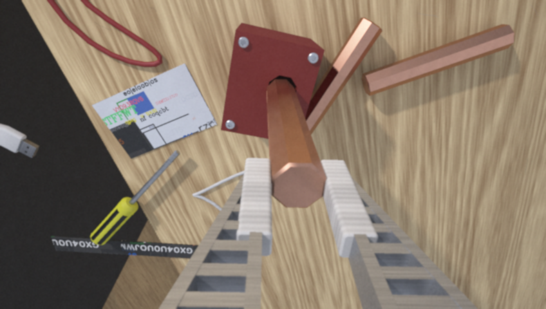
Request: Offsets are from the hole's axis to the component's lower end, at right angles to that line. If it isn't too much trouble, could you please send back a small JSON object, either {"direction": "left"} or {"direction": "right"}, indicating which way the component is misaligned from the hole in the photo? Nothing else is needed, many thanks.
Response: {"direction": "left"}
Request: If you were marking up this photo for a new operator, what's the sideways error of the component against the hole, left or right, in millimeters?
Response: Left, 1 mm
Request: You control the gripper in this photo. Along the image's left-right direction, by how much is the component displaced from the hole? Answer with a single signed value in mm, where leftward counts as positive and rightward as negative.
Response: +1 mm
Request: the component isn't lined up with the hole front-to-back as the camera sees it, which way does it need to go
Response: forward, toward the camera
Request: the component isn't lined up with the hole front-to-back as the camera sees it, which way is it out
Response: back, away from the camera
